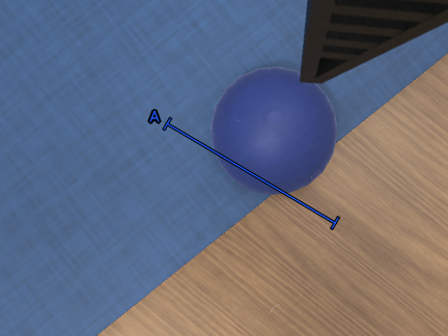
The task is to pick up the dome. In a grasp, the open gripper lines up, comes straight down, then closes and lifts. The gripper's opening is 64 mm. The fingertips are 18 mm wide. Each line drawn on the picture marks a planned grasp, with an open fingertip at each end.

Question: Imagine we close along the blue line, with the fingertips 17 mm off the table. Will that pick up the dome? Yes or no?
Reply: No
